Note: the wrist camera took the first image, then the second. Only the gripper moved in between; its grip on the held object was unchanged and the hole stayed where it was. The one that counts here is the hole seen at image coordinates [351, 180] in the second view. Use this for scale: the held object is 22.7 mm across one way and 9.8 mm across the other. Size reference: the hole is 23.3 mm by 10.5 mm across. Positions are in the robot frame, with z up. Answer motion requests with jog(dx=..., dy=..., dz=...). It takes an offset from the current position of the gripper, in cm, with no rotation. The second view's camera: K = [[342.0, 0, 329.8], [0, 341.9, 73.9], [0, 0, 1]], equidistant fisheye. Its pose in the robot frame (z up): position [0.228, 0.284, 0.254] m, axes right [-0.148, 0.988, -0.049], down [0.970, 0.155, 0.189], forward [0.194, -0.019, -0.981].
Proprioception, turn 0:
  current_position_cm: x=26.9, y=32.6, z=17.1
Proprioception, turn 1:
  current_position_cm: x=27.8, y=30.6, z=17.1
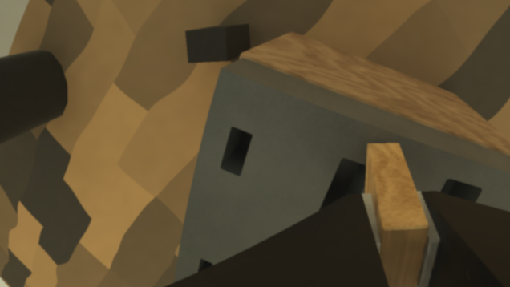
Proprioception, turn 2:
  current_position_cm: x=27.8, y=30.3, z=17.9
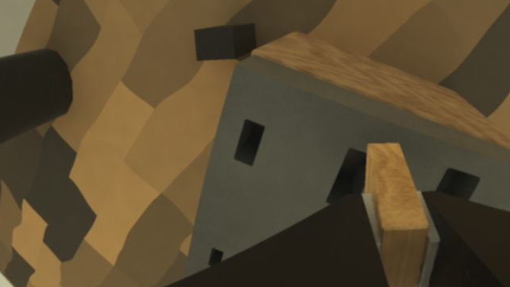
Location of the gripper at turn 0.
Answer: x=26.9, y=32.6, z=17.1
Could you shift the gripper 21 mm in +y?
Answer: jog(dx=0.0, dy=2.1, dz=0.0)
